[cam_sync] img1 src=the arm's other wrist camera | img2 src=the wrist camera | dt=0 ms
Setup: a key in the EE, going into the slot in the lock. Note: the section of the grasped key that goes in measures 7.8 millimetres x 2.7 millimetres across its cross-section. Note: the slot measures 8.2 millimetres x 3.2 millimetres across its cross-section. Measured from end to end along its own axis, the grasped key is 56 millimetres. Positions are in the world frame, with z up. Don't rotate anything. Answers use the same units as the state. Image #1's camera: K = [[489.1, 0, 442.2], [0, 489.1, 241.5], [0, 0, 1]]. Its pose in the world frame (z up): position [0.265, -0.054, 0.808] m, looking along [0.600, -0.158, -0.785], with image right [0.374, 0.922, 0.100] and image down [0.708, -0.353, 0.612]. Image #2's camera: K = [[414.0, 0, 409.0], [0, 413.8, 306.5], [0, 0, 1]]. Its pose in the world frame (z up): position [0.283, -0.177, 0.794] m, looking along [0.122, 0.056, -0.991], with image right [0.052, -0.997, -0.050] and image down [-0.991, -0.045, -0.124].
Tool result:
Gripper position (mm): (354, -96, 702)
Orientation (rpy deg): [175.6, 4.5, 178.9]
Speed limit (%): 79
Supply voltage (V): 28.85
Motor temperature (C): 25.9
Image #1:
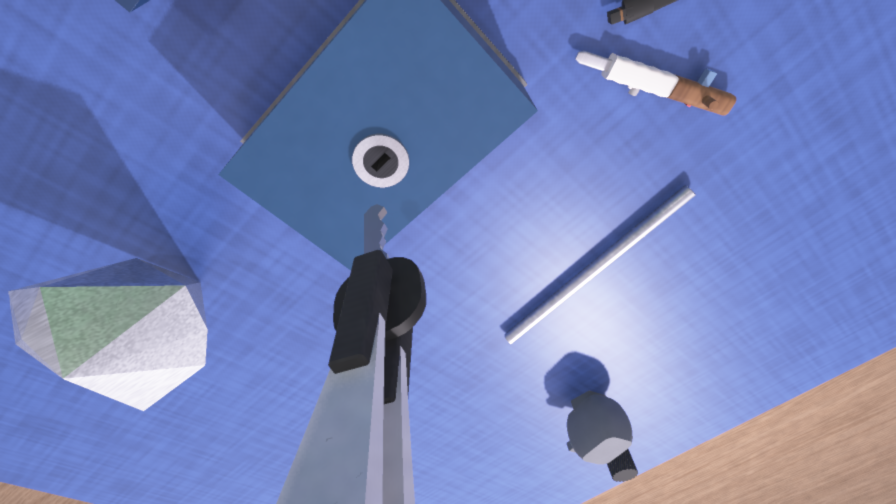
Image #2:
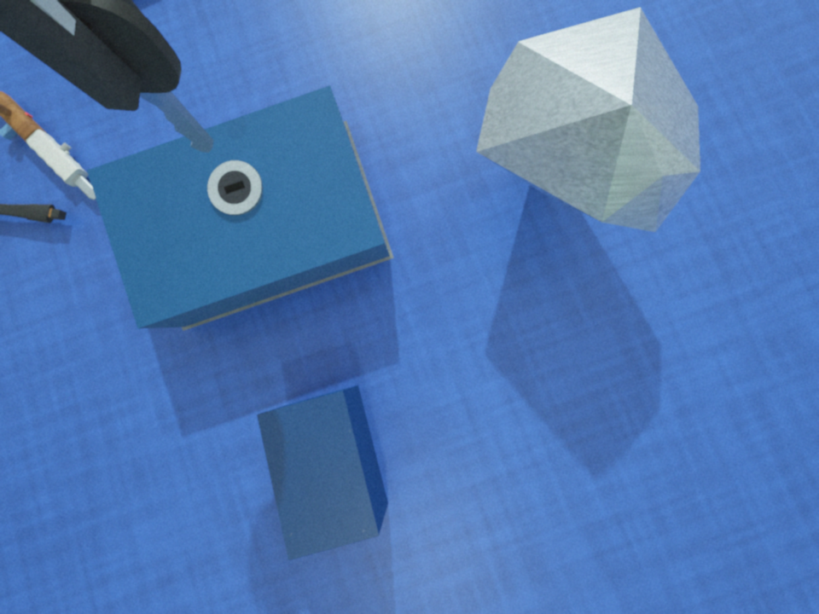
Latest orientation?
[175.6, 4.5, 178.9]
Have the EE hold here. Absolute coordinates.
(354, -96, 702)
